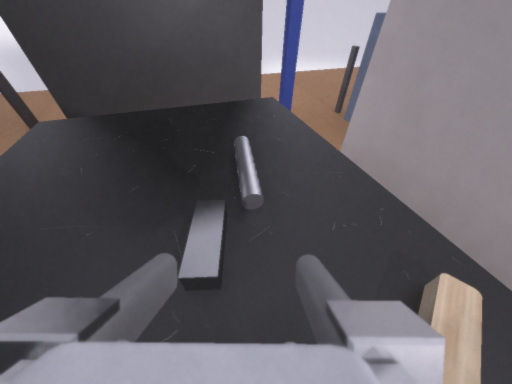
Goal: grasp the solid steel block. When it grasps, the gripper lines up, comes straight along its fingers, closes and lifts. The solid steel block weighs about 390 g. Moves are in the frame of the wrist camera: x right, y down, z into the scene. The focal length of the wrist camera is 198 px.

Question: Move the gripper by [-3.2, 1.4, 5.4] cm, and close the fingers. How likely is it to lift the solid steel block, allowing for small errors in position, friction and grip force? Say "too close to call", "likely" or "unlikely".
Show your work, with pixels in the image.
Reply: Open fingertips: [164, 263] and [241, 263]
Their height above the table: 1.6 cm
Way in: clear.
The fingers overlap it by 1.6 cm from their tips.
Width at the pads: 2.8 cm
Once gripped, the pads press on it head-on.
Weight: about 390 g
Center of mass: [207, 239]
The pads can hold that.
Answer: likely
